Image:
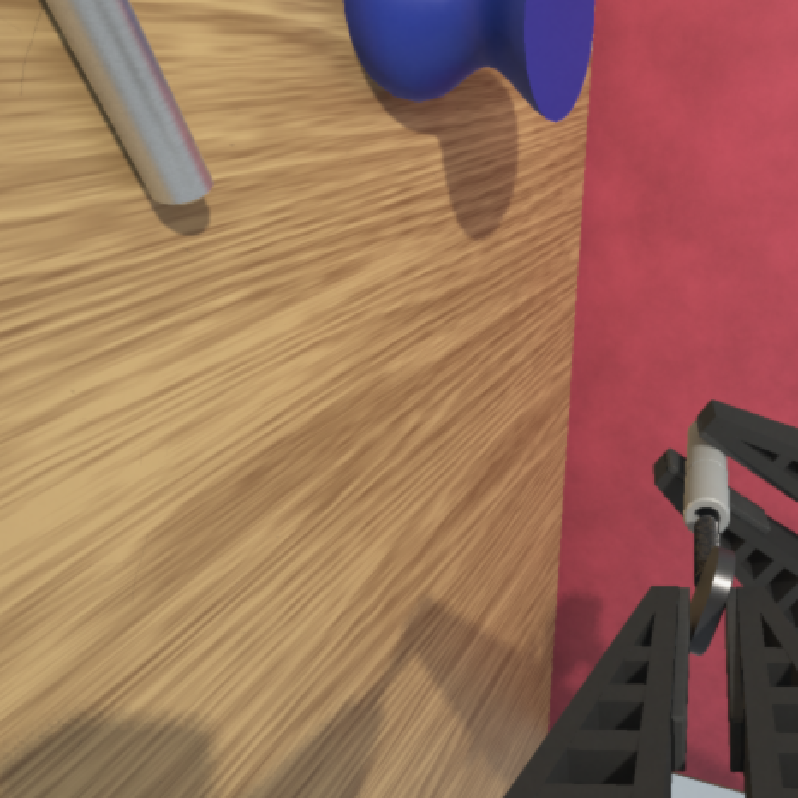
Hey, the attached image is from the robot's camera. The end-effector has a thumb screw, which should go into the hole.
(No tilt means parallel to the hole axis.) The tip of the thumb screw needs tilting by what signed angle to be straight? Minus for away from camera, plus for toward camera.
+8°
